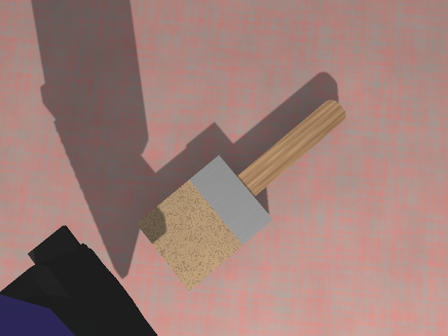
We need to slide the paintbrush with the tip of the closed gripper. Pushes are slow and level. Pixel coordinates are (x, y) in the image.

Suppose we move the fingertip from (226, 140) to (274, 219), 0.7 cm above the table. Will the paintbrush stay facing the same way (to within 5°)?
No
